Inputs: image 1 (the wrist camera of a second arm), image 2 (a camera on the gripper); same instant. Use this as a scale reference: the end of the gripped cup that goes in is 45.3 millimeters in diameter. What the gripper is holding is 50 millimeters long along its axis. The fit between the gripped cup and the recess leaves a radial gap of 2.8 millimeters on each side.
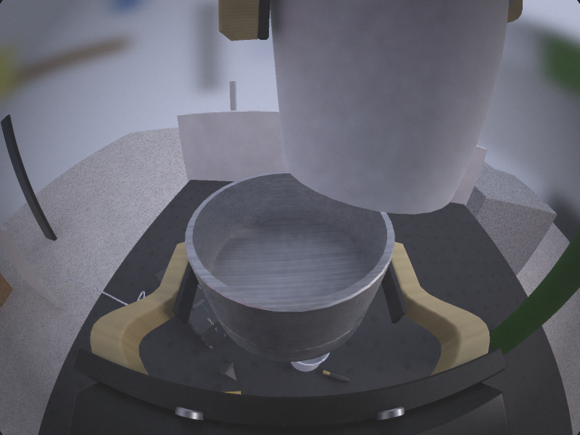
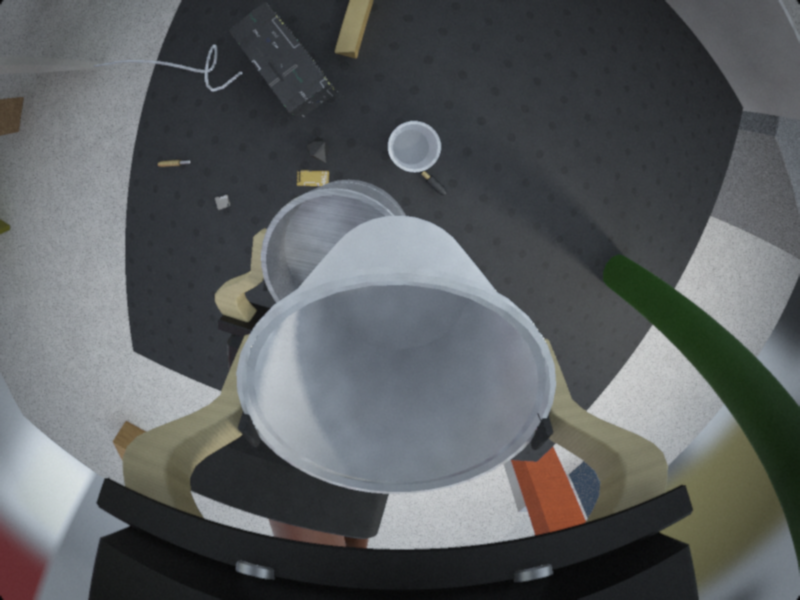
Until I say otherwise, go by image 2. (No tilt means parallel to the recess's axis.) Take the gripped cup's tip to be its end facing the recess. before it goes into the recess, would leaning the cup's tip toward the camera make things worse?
yes

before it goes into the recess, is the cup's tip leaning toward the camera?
yes

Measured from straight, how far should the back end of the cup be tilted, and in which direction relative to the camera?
2°, toward the camera

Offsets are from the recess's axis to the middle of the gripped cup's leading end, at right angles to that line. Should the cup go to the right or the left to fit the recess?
It should go to the left.
